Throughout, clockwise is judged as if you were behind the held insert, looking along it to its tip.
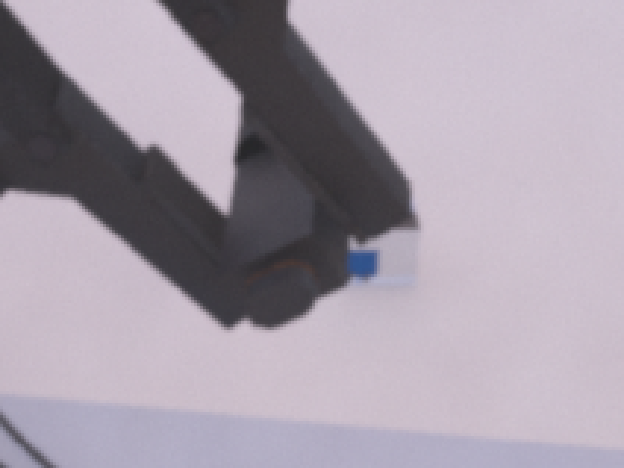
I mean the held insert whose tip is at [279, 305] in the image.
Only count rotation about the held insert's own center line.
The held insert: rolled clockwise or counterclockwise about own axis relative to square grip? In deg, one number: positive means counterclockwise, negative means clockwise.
+8

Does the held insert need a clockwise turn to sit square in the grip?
Yes
